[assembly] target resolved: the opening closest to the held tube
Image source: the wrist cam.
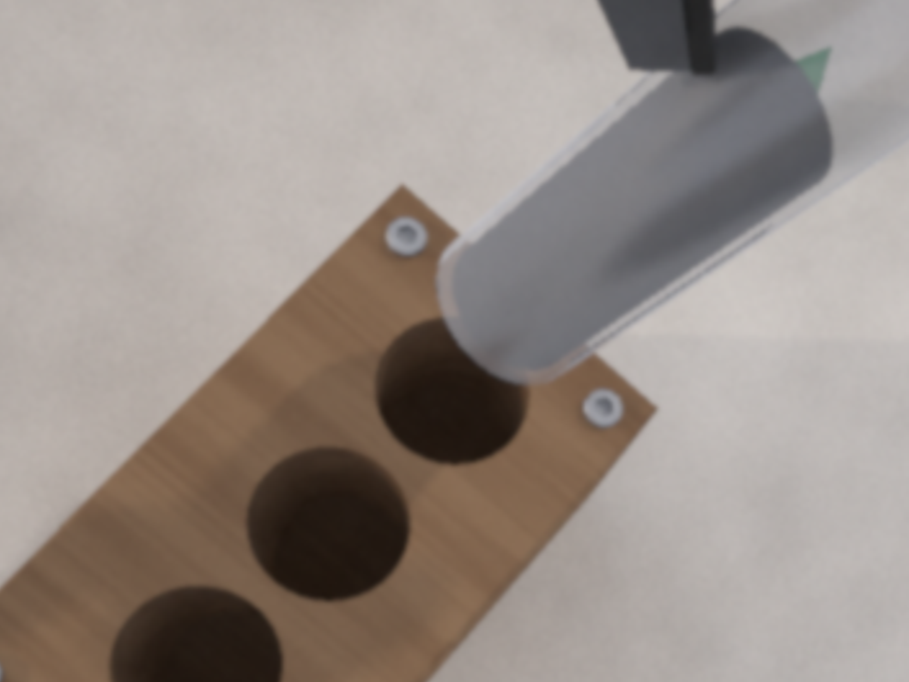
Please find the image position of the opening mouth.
(453, 390)
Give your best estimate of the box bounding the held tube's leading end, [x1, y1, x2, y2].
[439, 243, 565, 380]
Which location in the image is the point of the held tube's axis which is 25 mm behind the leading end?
(638, 209)
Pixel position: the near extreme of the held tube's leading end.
(502, 376)
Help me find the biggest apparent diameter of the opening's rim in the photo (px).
157 px
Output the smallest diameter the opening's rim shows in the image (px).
146 px
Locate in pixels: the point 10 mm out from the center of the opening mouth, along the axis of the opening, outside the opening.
(456, 370)
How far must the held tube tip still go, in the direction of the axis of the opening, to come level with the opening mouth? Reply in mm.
Hard to tell from nearly end-on: roughly 13 to 31 mm. A side view would help.
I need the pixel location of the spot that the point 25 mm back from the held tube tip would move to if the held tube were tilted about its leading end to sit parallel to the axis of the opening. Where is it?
(523, 232)
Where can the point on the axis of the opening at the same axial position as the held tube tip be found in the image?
(459, 348)
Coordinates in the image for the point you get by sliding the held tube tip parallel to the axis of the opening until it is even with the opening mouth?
(494, 356)
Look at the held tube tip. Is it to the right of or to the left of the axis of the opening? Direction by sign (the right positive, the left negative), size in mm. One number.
4.3
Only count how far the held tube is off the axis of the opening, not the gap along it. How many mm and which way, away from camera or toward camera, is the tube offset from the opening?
5.5 mm away from the camera.
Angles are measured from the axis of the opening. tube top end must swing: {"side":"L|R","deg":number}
{"side":"L","deg":26}
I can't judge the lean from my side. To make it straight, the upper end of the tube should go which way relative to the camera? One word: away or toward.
toward
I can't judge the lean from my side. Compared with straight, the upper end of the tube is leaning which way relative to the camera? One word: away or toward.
away
